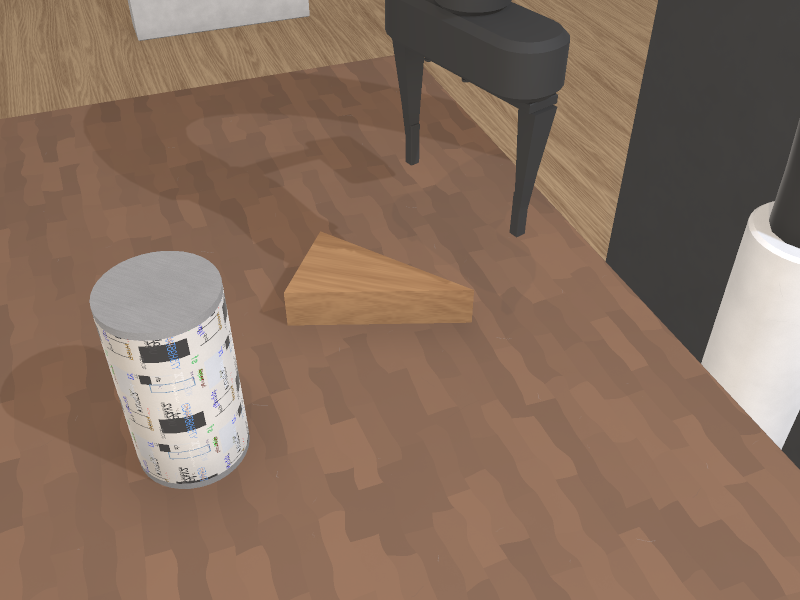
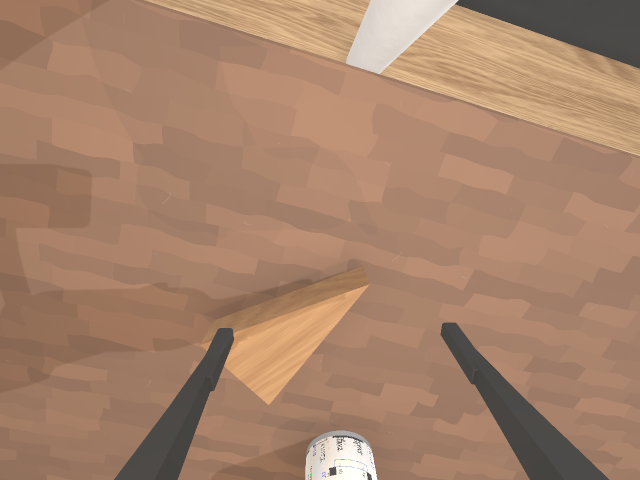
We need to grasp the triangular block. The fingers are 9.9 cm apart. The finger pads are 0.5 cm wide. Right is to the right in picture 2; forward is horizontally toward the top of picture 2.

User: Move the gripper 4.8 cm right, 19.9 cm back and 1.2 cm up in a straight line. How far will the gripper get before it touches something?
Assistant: About 18.7 cm
